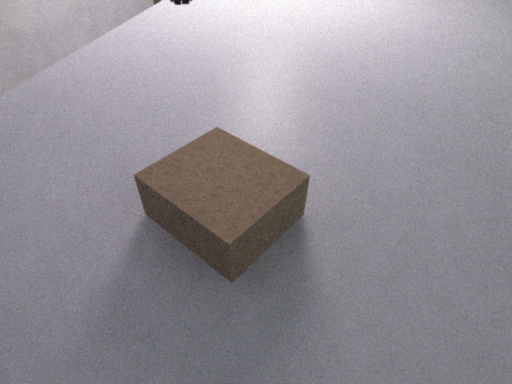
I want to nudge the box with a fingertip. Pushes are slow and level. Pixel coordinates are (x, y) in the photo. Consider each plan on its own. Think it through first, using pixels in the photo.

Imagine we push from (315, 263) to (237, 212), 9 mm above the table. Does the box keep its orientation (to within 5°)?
Center of mass: (223, 195)
The line of the push goes through the center of mass.
That leaves almost no lever to turn it.
Answer: Yes.

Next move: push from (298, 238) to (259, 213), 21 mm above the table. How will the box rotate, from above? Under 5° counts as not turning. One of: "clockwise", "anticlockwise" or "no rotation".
Center of mass: (223, 195)
Looking along the push, its line passes 1 mm left of the center of mass.
That leaves almost no lever to turn it.
Answer: no rotation

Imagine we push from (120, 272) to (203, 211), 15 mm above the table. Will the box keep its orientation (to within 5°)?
Center of mass: (223, 195)
The line of the push goes through the center of mass.
That leaves almost no lever to turn it.
Answer: Yes

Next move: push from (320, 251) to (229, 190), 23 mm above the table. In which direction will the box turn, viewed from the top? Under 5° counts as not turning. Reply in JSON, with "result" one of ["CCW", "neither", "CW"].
Center of mass: (223, 195)
Looking along the push, its line passes 1 mm right of the center of mass.
That leaves almost no lever to turn it.
Answer: {"result": "neither"}
